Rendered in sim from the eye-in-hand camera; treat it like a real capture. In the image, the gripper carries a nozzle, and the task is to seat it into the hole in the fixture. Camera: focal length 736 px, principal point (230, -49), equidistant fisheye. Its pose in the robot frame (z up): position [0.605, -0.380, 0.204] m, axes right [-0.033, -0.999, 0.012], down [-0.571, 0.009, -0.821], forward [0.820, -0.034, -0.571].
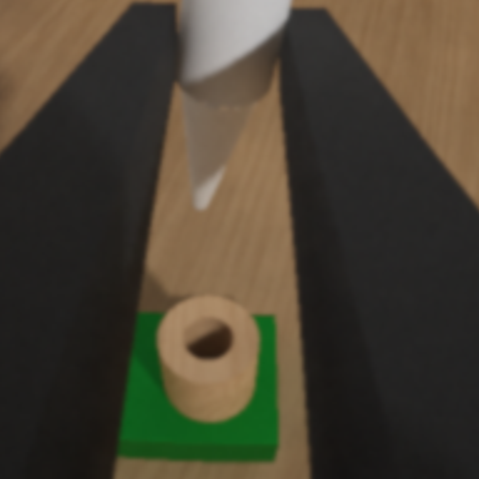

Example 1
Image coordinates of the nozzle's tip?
(199, 204)
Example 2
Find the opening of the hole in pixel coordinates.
(208, 338)
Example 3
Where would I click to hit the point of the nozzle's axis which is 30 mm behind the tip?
(228, 40)
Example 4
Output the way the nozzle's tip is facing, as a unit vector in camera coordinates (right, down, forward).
[-0.14, 0.87, 0.48]
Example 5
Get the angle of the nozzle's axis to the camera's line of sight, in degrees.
41.6°
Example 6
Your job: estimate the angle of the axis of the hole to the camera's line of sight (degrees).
25.1°
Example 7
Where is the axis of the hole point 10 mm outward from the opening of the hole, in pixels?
(207, 319)
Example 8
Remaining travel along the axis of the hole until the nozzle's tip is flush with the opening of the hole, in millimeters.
68 mm
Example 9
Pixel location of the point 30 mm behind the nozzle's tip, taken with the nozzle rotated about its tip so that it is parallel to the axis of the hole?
(195, 54)
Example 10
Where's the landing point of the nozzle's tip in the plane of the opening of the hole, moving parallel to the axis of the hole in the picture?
(205, 377)
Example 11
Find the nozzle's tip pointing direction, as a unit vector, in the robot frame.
[-0.10, 0.13, -0.99]
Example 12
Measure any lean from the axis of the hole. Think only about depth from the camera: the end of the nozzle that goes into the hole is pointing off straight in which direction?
Toward the camera
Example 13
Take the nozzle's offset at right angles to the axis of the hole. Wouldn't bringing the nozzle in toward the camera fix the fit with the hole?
No
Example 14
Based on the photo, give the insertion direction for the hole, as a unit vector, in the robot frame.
[0.00, 0.00, -1.00]
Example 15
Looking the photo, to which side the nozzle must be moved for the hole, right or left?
Right
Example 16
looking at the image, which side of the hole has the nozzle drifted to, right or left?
left
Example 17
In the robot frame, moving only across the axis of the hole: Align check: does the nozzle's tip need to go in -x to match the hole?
no
